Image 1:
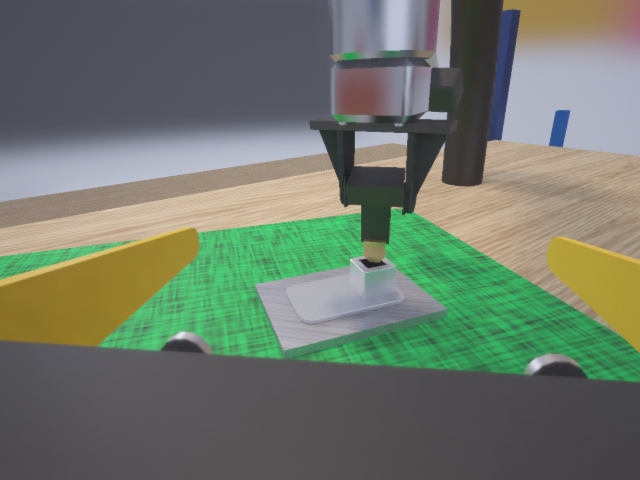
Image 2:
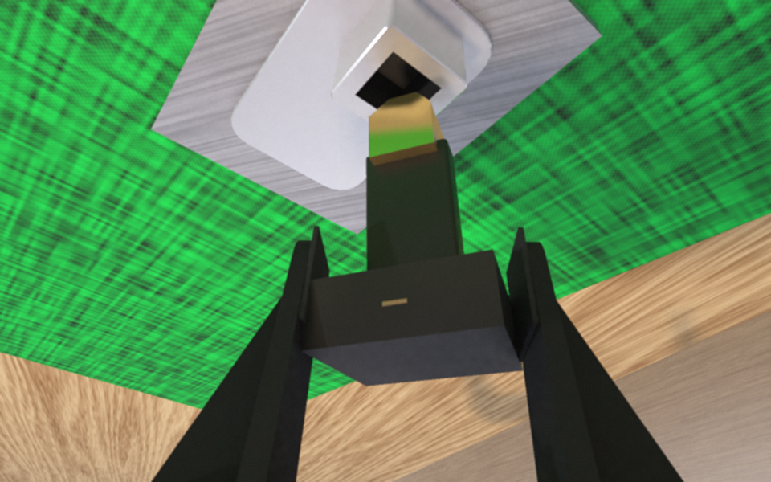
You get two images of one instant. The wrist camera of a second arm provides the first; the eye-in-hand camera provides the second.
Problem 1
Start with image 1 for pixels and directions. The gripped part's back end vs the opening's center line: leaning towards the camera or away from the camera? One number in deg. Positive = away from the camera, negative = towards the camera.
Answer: -10
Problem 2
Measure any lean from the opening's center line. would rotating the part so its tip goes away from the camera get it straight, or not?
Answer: no
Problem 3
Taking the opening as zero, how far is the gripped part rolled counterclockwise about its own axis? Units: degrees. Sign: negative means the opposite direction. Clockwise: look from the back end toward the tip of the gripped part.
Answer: -33
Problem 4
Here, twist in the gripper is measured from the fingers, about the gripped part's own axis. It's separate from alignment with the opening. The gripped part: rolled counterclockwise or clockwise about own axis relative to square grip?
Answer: Counterclockwise
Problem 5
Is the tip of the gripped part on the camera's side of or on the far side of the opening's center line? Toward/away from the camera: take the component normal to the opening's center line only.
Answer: Camera's side
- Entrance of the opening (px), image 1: (372, 262)
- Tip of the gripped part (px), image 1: (374, 259)
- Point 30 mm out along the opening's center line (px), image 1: (373, 223)
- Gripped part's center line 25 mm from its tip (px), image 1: (375, 229)
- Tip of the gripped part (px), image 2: (406, 105)
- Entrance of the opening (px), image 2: (397, 91)
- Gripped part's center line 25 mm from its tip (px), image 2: (411, 189)
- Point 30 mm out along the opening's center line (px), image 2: (393, 176)
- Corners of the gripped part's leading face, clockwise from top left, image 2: (389, 99), (416, 92), (423, 111), (397, 117)
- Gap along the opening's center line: 3.4 mm
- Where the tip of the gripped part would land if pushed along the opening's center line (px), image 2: (407, 96)
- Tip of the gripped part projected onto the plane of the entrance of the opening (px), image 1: (374, 263)
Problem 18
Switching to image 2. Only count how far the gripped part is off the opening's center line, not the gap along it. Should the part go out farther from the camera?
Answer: No
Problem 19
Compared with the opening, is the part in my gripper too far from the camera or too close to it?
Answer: It's too far from the camera.
